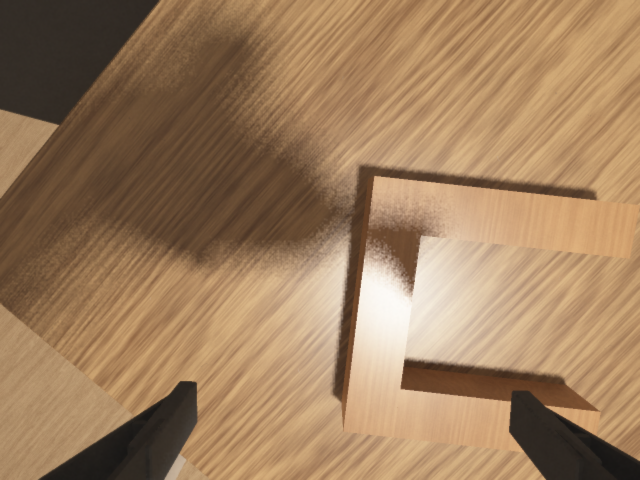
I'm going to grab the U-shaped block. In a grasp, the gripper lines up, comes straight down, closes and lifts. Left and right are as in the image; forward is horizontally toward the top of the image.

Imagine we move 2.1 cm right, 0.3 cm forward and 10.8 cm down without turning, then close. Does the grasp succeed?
Yes

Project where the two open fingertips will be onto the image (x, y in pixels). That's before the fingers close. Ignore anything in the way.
(289, 308) and (465, 313)

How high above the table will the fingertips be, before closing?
1.9 cm

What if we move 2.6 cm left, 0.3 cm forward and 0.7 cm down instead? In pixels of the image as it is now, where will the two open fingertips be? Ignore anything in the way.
(130, 383) and (427, 392)
